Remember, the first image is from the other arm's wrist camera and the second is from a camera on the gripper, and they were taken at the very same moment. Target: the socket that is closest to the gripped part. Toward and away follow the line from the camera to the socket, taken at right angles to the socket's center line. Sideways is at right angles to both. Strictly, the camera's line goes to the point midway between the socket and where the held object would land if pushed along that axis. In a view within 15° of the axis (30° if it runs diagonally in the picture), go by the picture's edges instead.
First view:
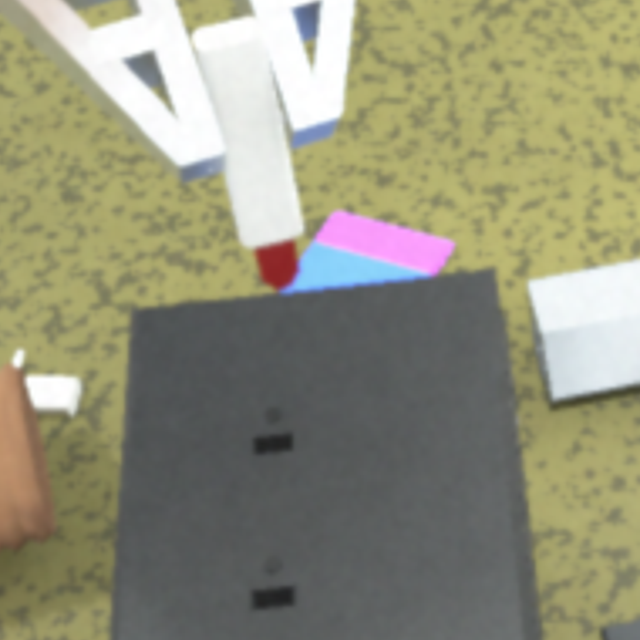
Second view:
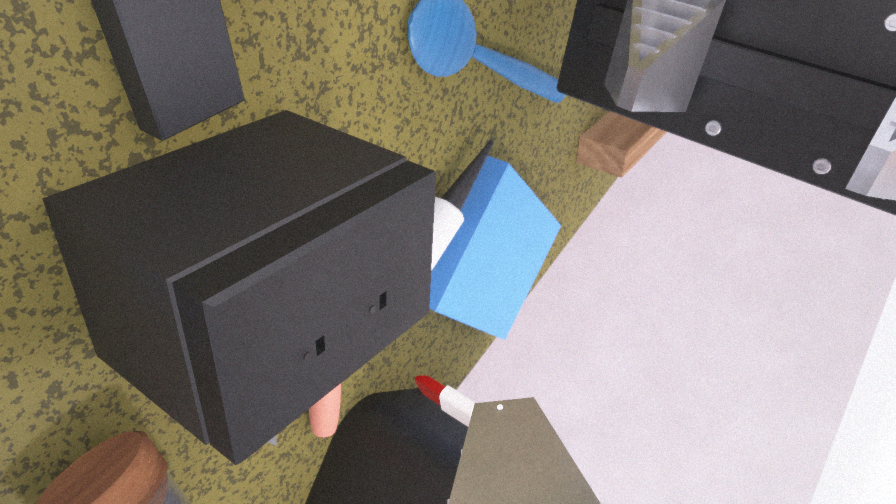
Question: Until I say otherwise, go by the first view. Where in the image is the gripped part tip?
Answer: (283, 286)

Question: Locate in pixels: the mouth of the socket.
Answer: (273, 444)

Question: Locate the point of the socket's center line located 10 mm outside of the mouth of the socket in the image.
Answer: (257, 386)

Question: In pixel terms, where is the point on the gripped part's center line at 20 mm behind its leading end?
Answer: (249, 133)

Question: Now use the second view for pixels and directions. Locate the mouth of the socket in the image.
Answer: (320, 345)

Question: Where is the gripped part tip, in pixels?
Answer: (416, 379)

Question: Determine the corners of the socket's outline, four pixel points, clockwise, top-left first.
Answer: (315, 341), (324, 334), (325, 350), (316, 356)

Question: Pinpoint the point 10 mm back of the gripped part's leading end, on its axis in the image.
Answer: (455, 404)

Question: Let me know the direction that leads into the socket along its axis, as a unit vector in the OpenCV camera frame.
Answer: [-0.80, -0.37, 0.47]

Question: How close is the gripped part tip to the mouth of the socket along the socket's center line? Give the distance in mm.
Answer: 26.2 mm

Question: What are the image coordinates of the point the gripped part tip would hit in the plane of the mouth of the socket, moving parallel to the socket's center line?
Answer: (323, 323)

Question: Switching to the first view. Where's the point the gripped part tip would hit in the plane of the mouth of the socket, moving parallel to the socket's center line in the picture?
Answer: (322, 447)

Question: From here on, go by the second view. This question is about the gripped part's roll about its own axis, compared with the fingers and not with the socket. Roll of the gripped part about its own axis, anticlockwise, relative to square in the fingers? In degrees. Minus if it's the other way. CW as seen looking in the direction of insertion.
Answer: -4

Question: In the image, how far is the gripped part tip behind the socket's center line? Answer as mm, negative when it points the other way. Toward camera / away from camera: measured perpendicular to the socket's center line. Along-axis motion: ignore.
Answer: -3.7

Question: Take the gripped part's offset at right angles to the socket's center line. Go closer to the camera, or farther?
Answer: Farther.

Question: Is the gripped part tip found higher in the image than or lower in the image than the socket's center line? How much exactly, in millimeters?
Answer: Higher, 4.4 mm

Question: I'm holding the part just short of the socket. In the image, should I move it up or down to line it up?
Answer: down

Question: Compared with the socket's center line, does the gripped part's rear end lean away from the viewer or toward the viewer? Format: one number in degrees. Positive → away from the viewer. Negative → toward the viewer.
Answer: -2

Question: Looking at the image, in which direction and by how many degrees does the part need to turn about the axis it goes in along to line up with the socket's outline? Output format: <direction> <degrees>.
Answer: clockwise 12

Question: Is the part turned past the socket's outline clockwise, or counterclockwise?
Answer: counterclockwise
